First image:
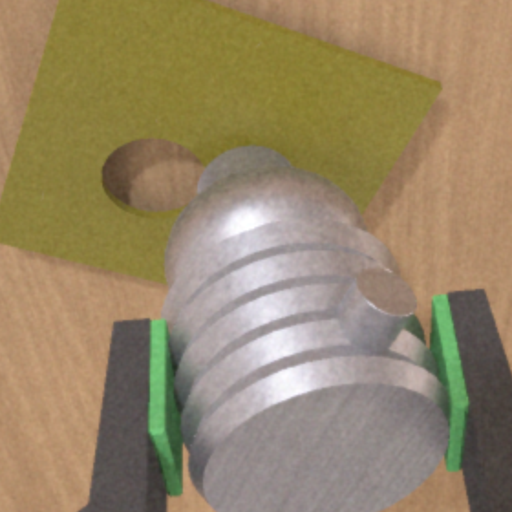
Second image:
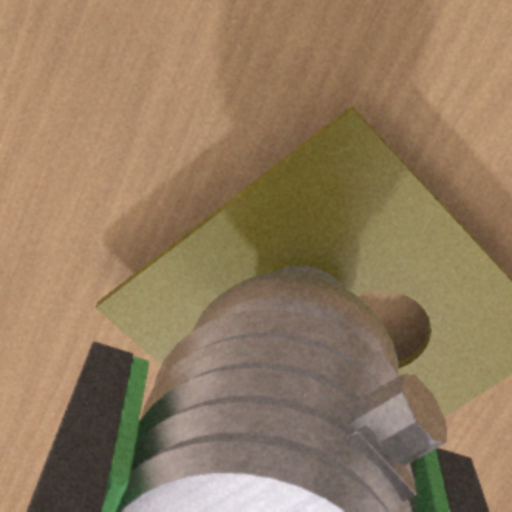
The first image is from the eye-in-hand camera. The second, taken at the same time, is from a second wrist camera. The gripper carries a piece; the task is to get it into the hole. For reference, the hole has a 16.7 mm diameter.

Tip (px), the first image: x=245, y=184
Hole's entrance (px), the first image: x=154, y=180
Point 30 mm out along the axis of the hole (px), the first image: x=151, y=321
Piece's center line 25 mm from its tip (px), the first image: x=278, y=296
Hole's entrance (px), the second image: x=380, y=332
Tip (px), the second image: x=303, y=306
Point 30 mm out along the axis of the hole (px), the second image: x=406, y=473
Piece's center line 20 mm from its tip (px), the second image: x=288, y=385
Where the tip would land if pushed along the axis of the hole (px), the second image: x=303, y=301
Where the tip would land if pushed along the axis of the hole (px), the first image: x=245, y=177
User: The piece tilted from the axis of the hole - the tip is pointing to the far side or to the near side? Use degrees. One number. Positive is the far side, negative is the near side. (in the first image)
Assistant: 0.9
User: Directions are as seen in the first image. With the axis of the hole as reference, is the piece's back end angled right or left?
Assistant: Right
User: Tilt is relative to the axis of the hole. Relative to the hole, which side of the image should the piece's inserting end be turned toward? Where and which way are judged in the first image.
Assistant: Right
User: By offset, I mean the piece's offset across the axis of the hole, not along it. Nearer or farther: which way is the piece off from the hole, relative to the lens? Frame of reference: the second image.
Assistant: Nearer
